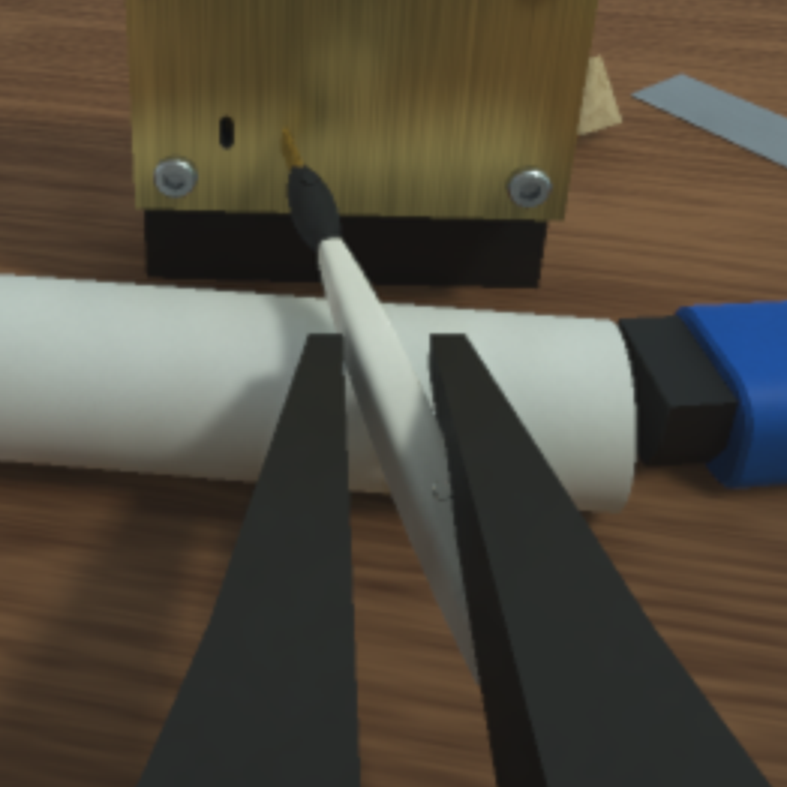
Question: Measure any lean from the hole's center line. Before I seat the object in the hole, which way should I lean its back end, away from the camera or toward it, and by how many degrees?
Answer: Toward the camera, by 9 degrees.

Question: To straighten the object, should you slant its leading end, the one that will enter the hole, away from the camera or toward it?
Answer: away

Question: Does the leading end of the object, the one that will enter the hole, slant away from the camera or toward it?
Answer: toward

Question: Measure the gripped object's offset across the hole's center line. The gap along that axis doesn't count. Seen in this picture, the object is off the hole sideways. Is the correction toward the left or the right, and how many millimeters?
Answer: Toward the left, 7 mm

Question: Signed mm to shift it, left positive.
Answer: 7 mm

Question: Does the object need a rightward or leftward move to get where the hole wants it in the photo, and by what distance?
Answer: Leftward, 7 mm

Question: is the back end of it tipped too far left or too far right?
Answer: right

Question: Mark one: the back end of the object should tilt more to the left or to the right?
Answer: left

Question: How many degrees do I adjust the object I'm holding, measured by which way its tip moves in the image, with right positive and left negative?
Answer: 19°
